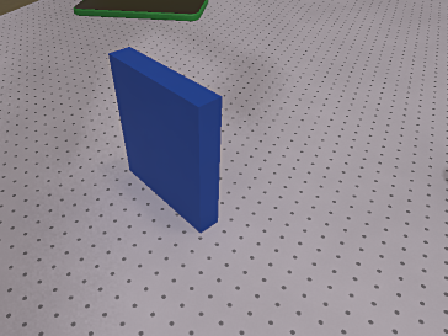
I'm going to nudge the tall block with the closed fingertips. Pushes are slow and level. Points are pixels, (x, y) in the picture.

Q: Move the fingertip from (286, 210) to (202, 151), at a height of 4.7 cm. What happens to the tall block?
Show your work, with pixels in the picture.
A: In the picture, it goes mostly left.
The center of mass is at (165, 141). Projected to the push's height, it's at (164, 125).
The push's line passes through the center of mass.
Pushing left, through the center of mass, slides it with almost no turn.
Answer: It slides along with almost no turn.
